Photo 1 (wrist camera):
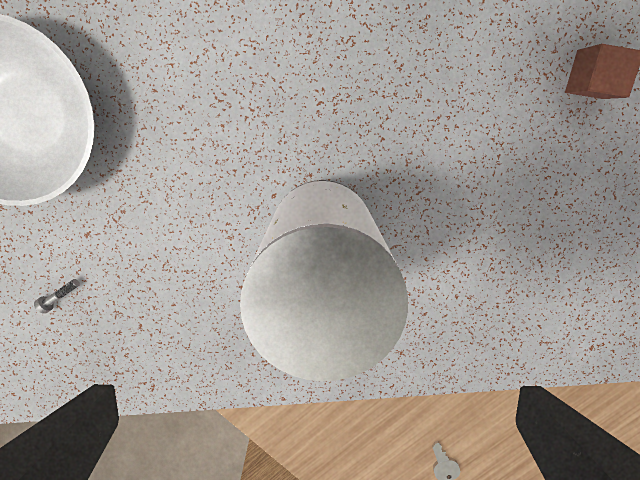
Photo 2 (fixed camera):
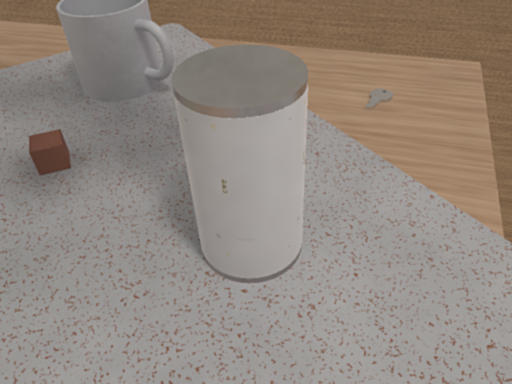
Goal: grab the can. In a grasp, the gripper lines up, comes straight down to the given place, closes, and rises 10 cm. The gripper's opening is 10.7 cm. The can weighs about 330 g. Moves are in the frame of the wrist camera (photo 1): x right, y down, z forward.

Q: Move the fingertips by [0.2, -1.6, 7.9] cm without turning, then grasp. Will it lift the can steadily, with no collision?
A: Yes

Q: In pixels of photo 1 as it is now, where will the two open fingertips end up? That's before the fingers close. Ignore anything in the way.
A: [204, 300] and [441, 301]

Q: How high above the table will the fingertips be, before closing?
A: 9.8 cm
